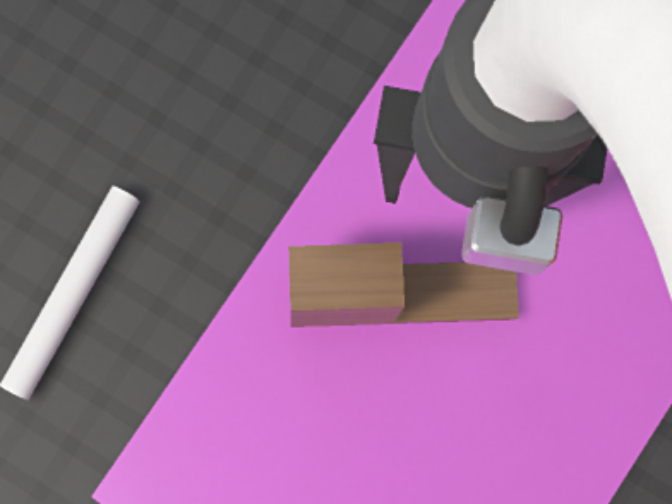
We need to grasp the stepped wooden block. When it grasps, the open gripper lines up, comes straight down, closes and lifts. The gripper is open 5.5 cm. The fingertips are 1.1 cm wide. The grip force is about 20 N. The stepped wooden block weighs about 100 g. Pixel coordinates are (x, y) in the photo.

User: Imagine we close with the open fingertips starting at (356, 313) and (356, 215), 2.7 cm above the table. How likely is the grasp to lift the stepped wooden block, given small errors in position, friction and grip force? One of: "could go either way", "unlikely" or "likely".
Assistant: unlikely
